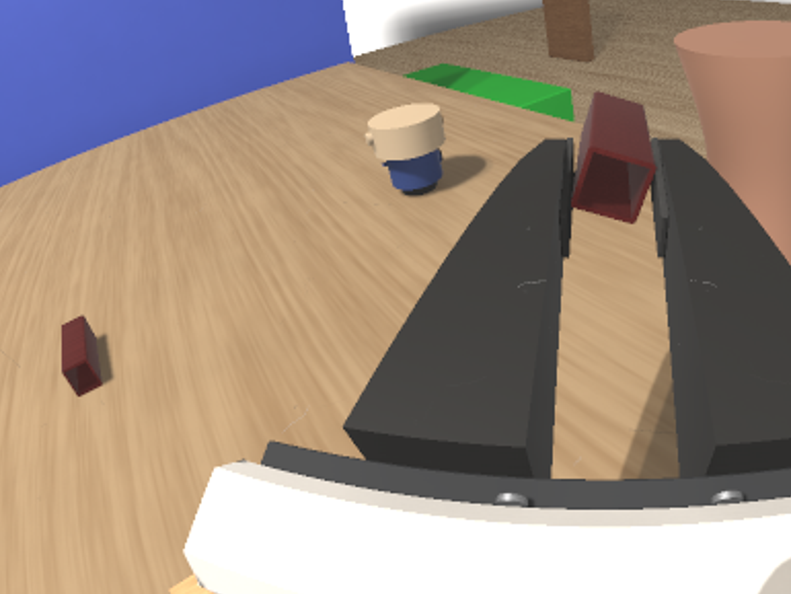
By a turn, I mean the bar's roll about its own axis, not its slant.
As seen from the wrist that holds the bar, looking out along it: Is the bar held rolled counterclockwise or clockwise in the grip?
clockwise

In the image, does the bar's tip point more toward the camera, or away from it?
away

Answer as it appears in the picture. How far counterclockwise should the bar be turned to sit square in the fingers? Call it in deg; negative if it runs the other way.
17
